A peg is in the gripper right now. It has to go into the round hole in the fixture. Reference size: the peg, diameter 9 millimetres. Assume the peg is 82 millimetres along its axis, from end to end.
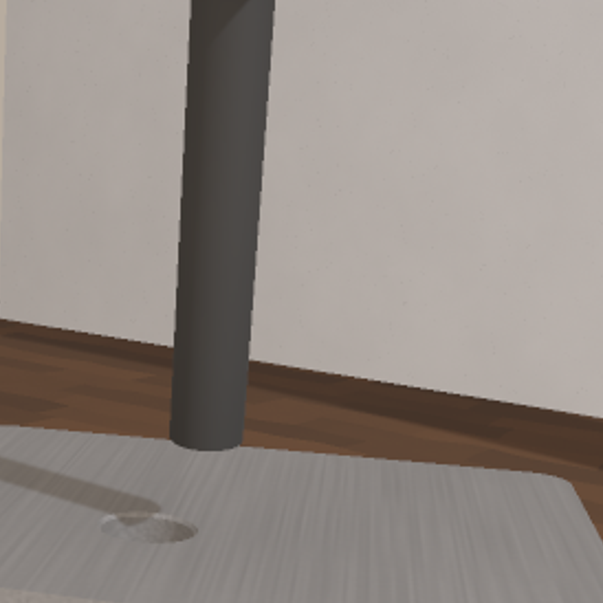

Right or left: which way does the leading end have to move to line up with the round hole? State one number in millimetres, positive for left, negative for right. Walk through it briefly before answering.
Leading end at (205, 437), round hole at (147, 526)
Gap along the axis ≈ 12.2 mm
Pushed straight in, it lands at (199, 531)
Its miss has a component of 52.4 px right
Scale that way ≈ 7.98 px/mm
Offset = 52.4 / 7.98 = 6.6 mm
Answer: 6.6
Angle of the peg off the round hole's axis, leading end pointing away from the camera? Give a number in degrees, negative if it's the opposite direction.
8
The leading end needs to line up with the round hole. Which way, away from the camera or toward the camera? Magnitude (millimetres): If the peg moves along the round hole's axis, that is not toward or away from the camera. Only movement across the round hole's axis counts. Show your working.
Leading end at (205, 437), round hole at (147, 526)
Gap along the axis ≈ 12.2 mm
Pushed straight in, it lands at (199, 531)
Its miss has a component of 0.4 px toward the camera
Scale that way ≈ 2.39 px/mm
Offset = 0.4 / 2.39 = 0.2 mm
Answer: 0.2 mm away
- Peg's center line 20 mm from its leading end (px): (215, 281)
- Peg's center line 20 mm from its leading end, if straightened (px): (217, 276)
